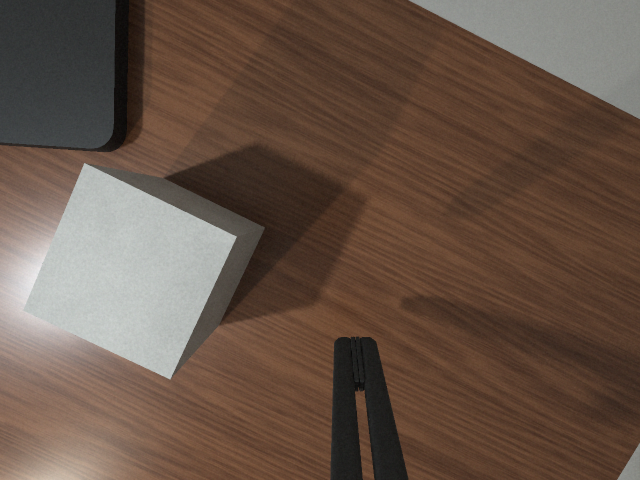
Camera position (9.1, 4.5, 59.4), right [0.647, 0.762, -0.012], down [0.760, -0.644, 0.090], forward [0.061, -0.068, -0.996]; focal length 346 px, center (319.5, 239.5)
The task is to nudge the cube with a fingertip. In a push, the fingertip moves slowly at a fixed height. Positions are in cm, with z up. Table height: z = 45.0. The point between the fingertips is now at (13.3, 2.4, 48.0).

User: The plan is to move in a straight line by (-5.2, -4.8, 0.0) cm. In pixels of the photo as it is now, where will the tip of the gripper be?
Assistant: (148, 316)

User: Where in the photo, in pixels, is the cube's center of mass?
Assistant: (165, 261)

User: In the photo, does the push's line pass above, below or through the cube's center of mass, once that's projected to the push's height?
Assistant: Below it

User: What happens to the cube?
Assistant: It slides, and turns clockwise by about 35° (seen from above).

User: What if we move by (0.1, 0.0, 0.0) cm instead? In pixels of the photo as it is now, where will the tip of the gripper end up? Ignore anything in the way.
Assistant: (357, 344)

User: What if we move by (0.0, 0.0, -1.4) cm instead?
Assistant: (351, 327)

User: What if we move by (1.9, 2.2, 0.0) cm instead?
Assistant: (441, 342)
